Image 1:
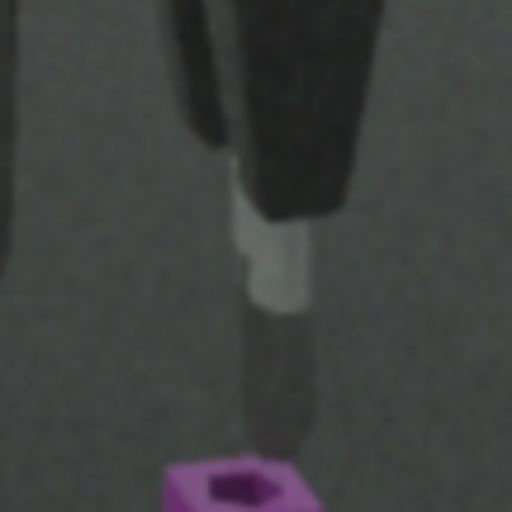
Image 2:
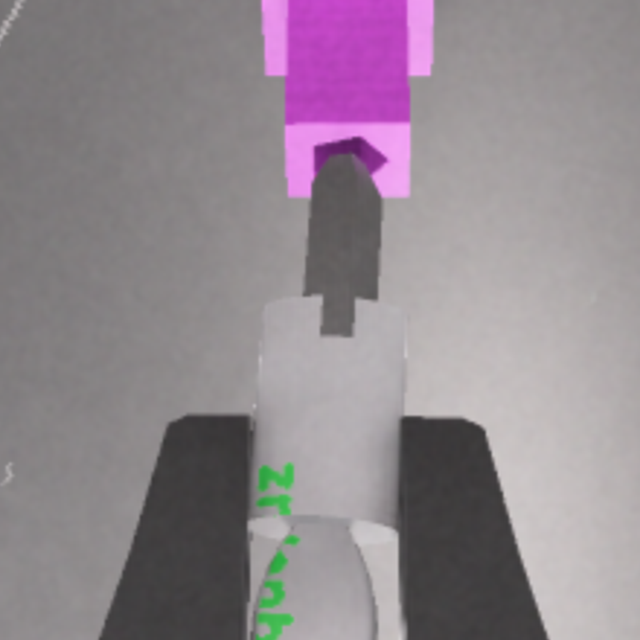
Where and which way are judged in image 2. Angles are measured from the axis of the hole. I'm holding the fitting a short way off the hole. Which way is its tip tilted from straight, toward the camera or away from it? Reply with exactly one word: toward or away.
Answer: toward
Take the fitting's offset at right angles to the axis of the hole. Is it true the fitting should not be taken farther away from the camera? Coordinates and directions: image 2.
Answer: No
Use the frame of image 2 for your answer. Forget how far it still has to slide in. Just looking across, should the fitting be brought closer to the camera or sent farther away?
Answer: farther away
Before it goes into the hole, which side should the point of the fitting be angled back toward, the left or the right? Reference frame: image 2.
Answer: It should be angled back toward the left.
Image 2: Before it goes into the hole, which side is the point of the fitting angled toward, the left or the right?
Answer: It's angled toward the right.
